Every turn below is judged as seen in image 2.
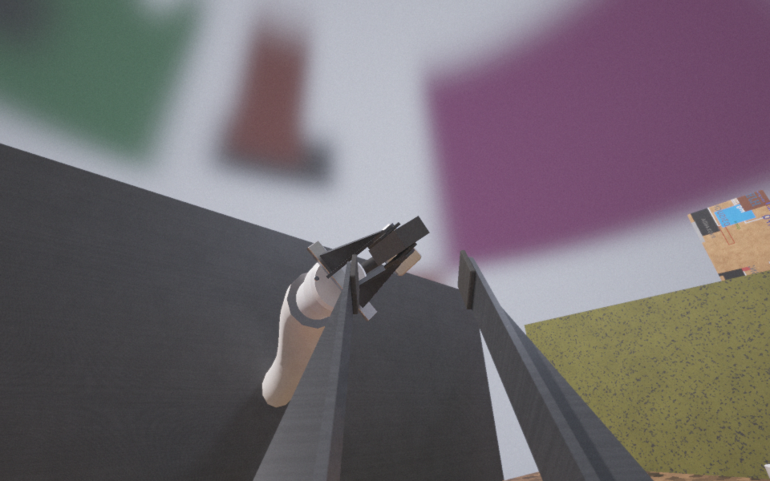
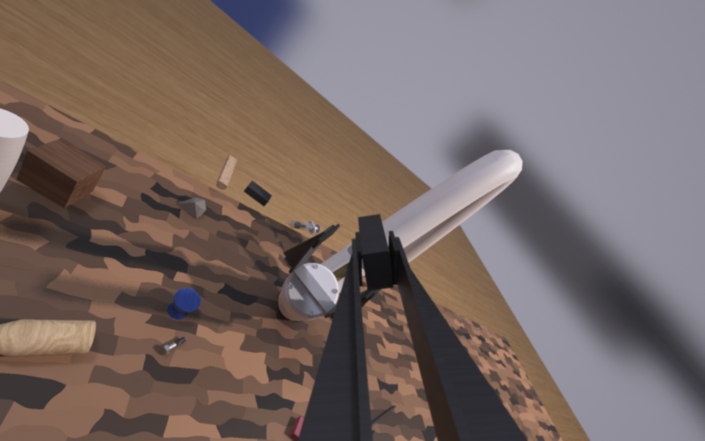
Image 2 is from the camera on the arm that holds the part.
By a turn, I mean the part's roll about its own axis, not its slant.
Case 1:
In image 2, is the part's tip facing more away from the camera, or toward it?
Away
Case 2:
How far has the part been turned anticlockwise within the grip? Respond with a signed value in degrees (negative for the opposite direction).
7.3
